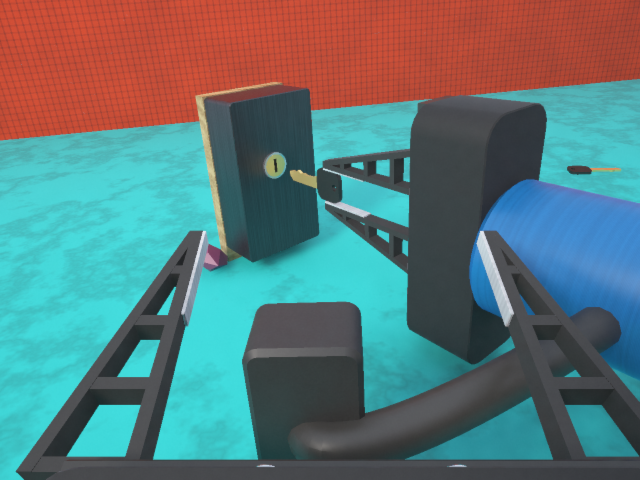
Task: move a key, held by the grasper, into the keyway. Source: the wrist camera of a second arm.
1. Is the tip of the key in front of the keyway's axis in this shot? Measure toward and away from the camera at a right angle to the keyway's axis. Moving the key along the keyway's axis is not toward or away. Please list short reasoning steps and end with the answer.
Tip at (291, 172), keyway at (275, 165)
Gap along the axis ≈ 8.1 mm
Pushed straight in, it lands at (284, 170)
Its miss has a component of 9.4 px away from the viewer
Scale that way ≈ 1.21 px/mm
Offset = 9.4 / 1.21 = 7.8 mm
=> no
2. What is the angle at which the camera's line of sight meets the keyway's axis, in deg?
37 degrees
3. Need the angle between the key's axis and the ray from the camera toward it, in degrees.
39 degrees
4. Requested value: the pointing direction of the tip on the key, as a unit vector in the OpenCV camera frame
[-0.64, -0.30, 0.71]
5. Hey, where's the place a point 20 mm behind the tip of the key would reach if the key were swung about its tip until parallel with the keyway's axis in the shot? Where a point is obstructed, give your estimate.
(310, 179)
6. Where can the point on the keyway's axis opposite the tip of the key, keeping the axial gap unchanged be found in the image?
(282, 168)
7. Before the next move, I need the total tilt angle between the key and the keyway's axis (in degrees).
0 degrees
